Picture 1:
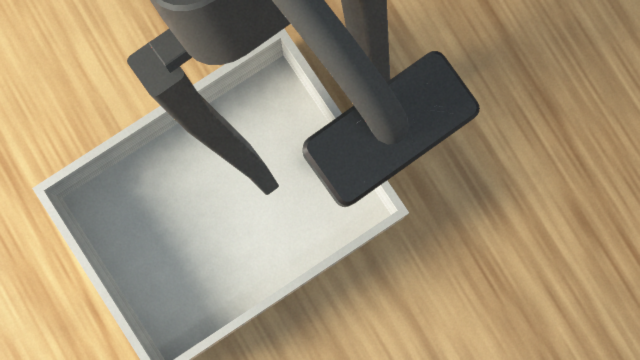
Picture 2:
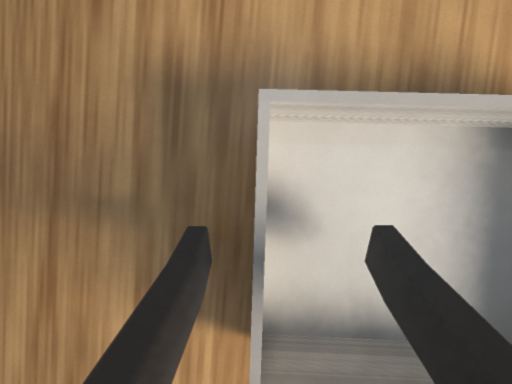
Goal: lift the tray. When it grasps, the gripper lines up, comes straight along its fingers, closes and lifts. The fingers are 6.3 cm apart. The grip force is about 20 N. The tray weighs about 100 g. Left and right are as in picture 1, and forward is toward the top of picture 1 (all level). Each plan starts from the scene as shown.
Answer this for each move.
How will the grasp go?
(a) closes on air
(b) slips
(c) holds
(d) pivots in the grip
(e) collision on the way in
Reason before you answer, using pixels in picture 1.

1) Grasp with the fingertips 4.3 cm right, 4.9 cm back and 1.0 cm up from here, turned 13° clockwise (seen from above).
Open fingertips: [349, 258] and [467, 207]
Their height above the table: 3.4 cm
Way in: a finger hits the tray at [344, 246].
Answer: e

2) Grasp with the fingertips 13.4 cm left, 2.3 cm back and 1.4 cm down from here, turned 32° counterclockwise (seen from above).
Open fingertips: [35, 242] and [84, 129]
Their height above the table: 0.9 cm
Way in: clear.
The fingers overlap it by 2.6 cm from their tips.
They meet a corner or a slope.
That's too steep for friction to hold.
Answer: b

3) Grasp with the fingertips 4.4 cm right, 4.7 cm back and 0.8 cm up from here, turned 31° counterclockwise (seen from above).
Open fingertips: [385, 288] and [435, 169]
Their height above the table: 3.2 cm
Way in: clear.
The fingers overlap it by 1.0 cm from their tips.
They meet a corner or a slope.
That's too steep for friction to hold.
Answer: b

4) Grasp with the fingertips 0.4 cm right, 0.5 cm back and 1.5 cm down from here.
Open fingertips: [279, 187] and [377, 116]
Their height above the table: 0.9 cm
Way in: clear.
The fingers overlap it by 3.5 cm from their tips.
Width at the pads: 0.4 cm
Once gripped, the pads press on it head-on.
Weight: about 100 g
Center of mass: [225, 205]
The pads can hold that.
Answer: c

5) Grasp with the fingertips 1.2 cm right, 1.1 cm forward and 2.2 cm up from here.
Open fingertips: [292, 144] and [397, 69]
Their height above the table: 4.6 cm
Way in: clear.
Between the pads: nothing. They close 0.5 cm short of it.
Answer: a

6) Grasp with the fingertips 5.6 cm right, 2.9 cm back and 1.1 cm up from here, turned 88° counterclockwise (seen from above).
Open fingertips: [399, 137] and [473, 243]
Their height above the table: 3.5 cm
Way in: clear.
Between the pads: nothing. They close 0.5 cm to the side of it.
Answer: a

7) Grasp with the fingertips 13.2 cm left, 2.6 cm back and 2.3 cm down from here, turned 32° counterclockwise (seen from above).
Open fingertips: [43, 248] and [91, 137]
Their height above the table: 0.1 cm
Way in: a finger hits the table at [79, 118].
Answer: e
